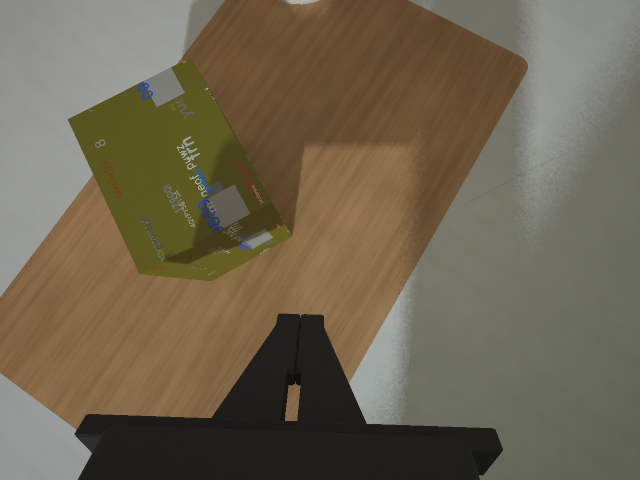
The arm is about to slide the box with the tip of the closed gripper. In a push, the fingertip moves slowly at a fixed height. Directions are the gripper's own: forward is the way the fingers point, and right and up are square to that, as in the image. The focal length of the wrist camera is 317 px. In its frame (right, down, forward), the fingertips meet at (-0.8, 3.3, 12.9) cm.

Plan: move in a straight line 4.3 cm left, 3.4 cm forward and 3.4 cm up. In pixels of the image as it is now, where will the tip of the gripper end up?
(206, 202)

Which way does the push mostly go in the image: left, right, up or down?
up

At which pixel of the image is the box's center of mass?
(203, 189)

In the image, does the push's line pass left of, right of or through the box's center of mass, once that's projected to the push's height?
Through it

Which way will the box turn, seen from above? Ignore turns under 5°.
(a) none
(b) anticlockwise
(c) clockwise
a

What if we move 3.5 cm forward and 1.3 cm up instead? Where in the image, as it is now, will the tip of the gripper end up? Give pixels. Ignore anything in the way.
(306, 243)

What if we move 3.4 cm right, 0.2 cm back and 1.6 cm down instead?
(381, 352)
